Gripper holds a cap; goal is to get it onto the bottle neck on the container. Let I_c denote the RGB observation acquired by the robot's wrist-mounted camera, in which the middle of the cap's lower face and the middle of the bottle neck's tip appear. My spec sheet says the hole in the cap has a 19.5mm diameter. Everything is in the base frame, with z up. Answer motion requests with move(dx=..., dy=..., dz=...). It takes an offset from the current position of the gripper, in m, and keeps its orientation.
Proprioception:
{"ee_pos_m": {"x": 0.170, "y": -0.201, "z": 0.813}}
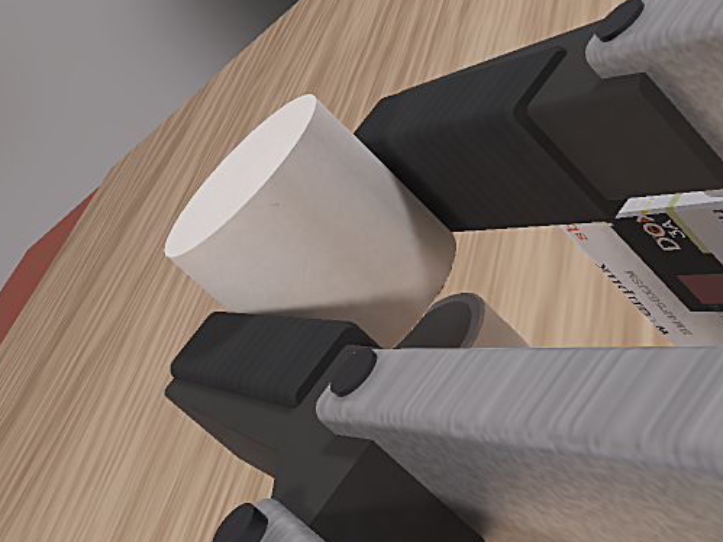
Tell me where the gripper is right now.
{"x": 0.170, "y": -0.201, "z": 0.813}

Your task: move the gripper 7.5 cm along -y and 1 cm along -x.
move(dx=-0.010, dy=-0.075, dz=0.000)
